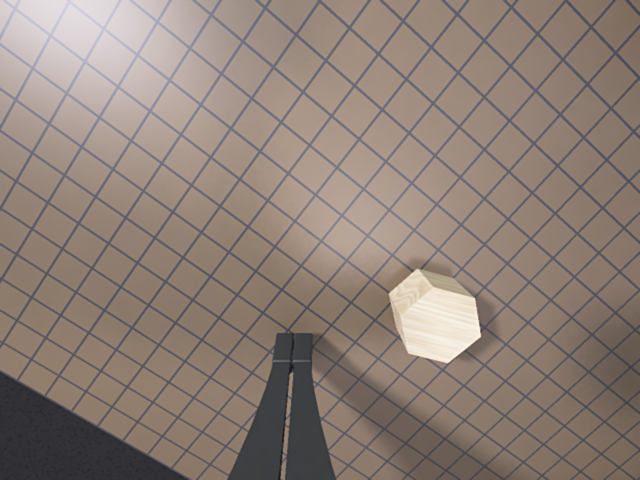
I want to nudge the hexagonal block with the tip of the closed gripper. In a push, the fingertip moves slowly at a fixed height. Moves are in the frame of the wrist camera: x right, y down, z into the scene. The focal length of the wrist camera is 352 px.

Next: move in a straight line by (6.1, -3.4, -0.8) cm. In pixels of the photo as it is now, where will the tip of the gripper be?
(422, 271)

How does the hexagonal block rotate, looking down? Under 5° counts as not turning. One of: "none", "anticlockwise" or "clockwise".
clockwise
